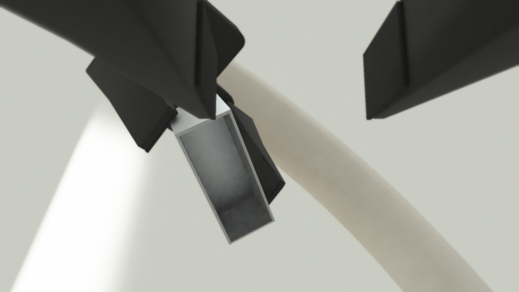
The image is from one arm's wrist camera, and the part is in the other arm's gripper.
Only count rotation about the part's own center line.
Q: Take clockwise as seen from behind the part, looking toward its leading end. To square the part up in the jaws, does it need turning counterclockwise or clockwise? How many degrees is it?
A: clockwise, 30°
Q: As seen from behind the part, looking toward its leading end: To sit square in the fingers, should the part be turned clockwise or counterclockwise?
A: clockwise
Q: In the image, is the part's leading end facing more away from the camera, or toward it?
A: toward
